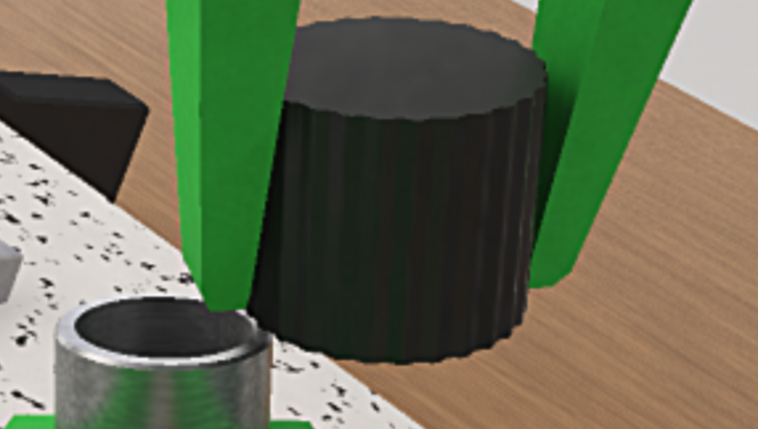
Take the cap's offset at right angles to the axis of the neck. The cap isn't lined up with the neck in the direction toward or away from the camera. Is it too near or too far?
Too far
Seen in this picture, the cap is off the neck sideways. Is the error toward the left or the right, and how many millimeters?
Toward the right, 16.8 mm
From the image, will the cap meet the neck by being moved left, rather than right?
Yes
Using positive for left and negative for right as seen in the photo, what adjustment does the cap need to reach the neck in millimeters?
+16.8 mm
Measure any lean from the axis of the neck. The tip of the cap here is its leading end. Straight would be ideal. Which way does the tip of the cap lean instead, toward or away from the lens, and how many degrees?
Away from the lens, 7°
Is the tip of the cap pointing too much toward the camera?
No
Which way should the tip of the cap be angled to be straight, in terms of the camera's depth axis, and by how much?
Toward the camera, 7°
